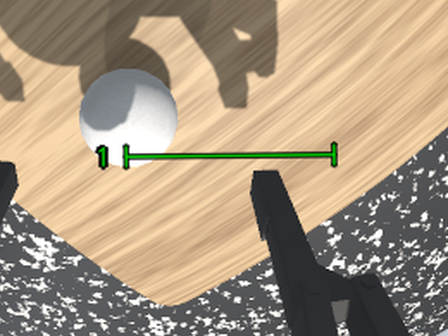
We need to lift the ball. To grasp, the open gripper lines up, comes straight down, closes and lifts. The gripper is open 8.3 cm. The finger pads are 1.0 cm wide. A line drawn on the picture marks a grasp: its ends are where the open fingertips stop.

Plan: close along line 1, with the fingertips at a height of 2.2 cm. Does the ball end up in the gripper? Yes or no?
No
